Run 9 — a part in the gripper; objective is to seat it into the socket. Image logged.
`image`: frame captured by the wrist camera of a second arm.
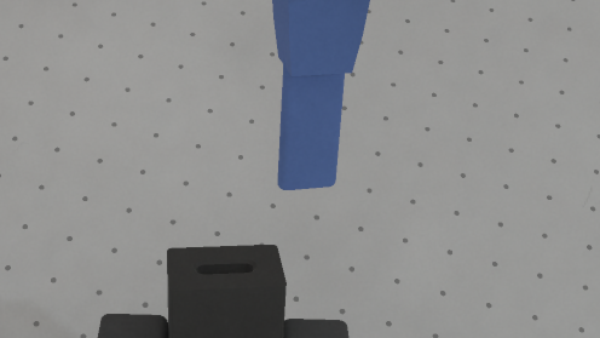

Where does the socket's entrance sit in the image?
(225, 266)
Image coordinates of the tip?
(306, 184)
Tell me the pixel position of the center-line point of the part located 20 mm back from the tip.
(316, 38)
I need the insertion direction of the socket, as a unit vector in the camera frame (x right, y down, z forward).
[-0.03, 0.87, 0.50]
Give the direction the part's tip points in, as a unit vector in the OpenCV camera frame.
[-0.03, 0.87, 0.50]
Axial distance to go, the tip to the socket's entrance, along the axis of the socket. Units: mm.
17 mm
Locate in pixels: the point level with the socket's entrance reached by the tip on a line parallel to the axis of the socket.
(299, 290)
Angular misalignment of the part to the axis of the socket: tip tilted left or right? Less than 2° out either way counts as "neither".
neither
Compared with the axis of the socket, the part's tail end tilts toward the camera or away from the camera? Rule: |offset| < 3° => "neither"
neither
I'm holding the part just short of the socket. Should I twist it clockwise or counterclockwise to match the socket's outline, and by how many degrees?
Clockwise, 6 degrees.
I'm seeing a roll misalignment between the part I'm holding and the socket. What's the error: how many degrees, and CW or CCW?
6° CCW
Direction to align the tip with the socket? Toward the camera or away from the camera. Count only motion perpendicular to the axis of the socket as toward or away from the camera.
away
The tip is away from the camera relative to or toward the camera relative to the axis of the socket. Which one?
toward
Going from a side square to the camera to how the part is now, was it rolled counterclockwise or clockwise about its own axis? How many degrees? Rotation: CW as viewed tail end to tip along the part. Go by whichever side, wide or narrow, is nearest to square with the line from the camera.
counterclockwise, 18°
